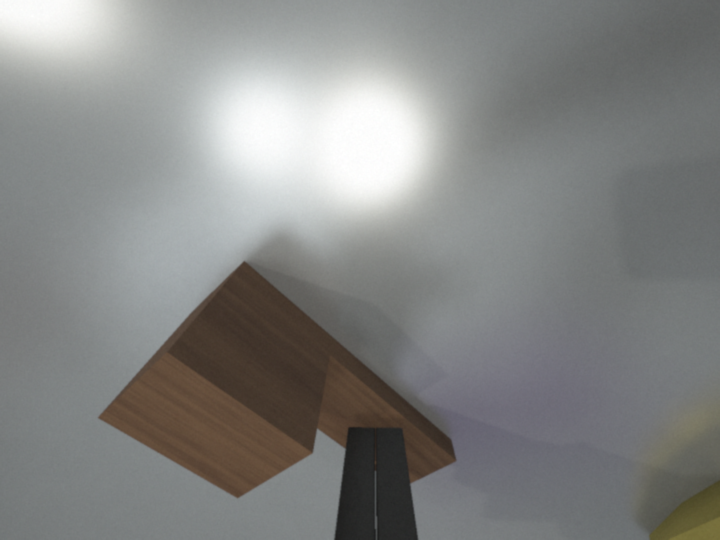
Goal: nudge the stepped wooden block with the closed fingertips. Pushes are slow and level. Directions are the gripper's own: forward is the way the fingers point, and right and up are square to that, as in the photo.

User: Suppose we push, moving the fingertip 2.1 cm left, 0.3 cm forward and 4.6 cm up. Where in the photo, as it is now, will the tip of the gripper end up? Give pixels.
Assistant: (306, 346)

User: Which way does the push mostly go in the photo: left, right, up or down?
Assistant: up

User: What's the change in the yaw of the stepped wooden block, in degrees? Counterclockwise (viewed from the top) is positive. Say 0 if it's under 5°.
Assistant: 10
